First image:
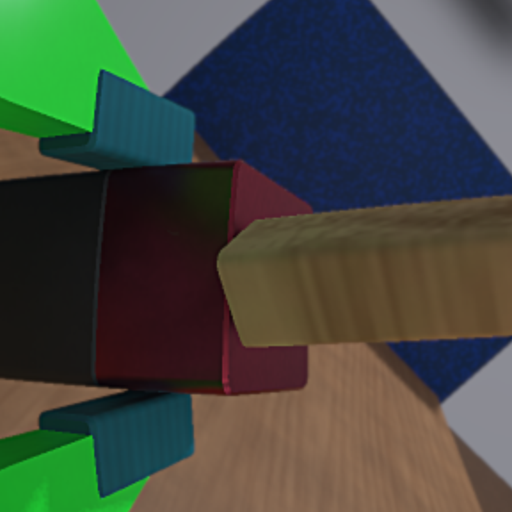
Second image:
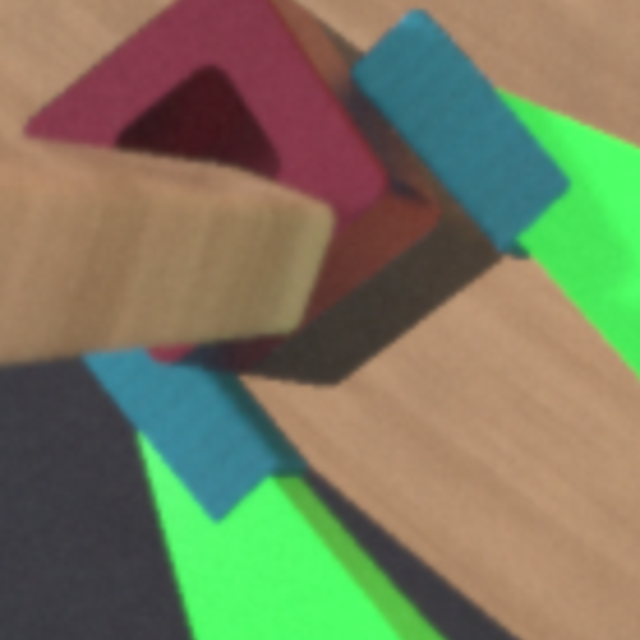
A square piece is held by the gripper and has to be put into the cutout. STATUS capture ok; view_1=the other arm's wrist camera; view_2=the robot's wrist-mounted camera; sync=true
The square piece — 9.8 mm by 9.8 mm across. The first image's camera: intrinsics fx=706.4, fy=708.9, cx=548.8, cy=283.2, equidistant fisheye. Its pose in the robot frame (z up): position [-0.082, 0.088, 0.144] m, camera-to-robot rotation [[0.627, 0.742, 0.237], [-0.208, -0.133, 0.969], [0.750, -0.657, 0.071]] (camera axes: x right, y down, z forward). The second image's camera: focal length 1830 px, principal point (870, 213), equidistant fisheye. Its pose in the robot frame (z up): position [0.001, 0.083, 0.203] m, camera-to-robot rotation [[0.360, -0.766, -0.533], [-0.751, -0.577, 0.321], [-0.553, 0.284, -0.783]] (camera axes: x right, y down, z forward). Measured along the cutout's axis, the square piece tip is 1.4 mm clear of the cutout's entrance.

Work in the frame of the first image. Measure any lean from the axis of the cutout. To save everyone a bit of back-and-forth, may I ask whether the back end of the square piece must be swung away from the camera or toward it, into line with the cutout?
Away
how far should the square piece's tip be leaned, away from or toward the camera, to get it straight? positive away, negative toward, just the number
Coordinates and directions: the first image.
-5°
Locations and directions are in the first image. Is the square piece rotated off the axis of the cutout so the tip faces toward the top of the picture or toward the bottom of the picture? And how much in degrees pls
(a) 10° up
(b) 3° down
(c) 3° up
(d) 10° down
b
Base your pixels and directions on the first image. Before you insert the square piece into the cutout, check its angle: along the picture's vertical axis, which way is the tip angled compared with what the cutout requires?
Down
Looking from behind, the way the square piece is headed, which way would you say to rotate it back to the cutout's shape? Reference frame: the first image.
Clockwise.
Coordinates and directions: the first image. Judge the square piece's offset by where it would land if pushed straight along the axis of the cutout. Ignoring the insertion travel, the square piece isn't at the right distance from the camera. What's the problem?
It's too close to the camera.
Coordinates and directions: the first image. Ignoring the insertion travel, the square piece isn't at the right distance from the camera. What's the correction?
Move it farther from the camera.
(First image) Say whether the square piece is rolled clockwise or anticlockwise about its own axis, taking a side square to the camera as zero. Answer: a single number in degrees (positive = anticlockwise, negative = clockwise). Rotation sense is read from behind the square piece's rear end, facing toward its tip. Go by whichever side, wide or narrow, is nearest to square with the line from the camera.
25
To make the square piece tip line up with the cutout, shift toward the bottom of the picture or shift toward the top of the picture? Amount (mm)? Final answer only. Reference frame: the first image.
0.5 mm down
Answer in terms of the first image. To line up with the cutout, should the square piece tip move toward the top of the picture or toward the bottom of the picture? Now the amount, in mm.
0.5 mm down
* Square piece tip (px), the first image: (251, 282)
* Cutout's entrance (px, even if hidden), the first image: (275, 286)
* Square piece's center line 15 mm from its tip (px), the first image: (396, 271)
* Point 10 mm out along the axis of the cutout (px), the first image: (361, 286)
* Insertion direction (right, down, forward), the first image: [-1.00, 0.00, 0.02]
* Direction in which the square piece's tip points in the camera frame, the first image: [-0.99, 0.06, 0.11]
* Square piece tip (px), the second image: (257, 249)
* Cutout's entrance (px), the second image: (195, 157)
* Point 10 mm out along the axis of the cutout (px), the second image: (142, 133)
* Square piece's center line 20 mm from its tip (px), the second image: (153, 247)
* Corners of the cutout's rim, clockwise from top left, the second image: (103, 143), (215, 53), (290, 171), (176, 262)
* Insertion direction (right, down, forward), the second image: [0.02, 0.13, 0.99]
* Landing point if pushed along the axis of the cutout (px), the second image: (263, 251)
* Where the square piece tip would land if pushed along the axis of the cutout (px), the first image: (239, 282)
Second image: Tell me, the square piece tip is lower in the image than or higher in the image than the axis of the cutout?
Lower
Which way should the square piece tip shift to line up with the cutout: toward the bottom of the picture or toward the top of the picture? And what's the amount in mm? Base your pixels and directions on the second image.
4.6 mm up
